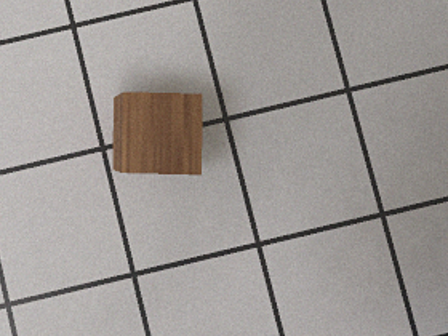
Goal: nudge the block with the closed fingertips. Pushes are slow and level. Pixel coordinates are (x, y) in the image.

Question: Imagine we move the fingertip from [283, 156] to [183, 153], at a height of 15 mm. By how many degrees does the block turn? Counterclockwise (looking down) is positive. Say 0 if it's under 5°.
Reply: -30
